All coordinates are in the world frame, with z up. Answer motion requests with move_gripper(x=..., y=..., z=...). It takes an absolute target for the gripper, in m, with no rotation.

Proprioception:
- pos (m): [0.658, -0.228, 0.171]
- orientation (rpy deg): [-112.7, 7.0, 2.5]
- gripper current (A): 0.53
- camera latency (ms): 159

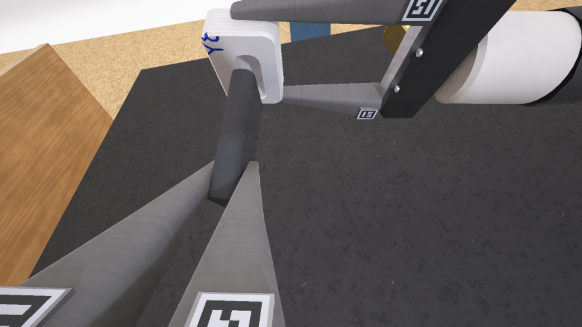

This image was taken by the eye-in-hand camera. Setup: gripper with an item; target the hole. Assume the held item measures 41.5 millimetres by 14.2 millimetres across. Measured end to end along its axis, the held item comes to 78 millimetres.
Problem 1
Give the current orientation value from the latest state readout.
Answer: [-112.7, 7.0, 2.5]
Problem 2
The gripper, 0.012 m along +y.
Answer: move_gripper(x=0.658, y=-0.216, z=0.171)
